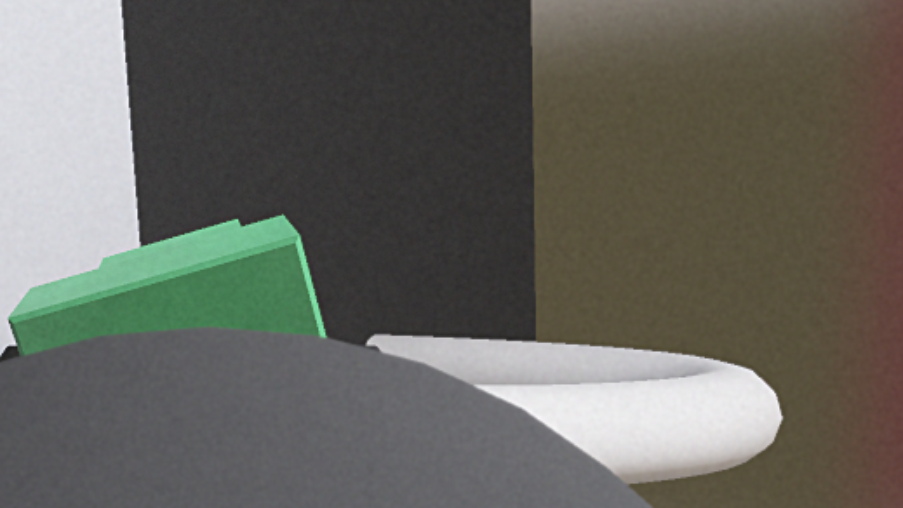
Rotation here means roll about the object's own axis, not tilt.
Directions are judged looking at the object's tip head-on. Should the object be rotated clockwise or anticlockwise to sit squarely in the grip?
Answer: Anticlockwise
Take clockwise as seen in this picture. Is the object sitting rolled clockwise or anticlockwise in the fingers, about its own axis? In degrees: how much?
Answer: Anticlockwise, 16°
